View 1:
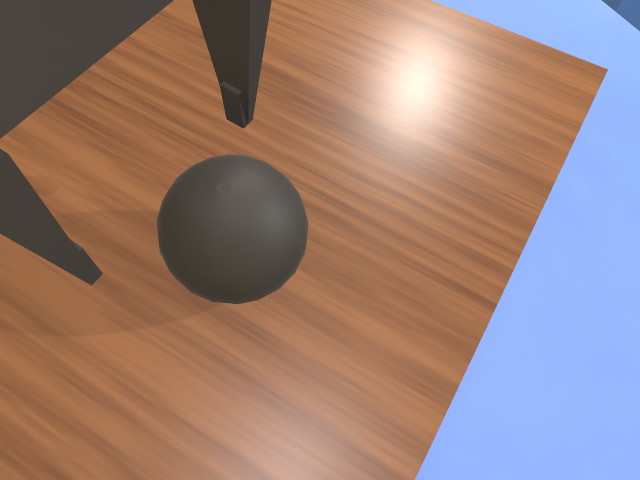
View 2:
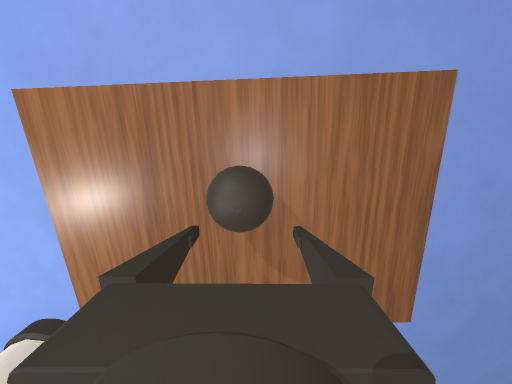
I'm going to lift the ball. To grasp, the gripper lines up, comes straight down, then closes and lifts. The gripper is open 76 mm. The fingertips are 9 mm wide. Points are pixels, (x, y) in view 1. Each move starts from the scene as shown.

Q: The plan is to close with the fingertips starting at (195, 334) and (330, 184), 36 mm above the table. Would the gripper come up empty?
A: Yes

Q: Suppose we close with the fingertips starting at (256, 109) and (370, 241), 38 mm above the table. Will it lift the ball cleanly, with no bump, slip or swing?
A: No

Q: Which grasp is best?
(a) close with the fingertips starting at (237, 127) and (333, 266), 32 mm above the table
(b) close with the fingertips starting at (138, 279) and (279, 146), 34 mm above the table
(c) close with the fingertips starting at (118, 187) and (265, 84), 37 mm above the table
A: (b)

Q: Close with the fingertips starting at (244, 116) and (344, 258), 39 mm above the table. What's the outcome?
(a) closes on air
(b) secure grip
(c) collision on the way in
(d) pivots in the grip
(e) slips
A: e

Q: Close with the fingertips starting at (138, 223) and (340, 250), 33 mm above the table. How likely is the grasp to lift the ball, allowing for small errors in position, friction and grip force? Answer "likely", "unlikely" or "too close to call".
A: likely

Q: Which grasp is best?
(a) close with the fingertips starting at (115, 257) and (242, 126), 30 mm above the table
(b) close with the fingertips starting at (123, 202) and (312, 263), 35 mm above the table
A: (b)
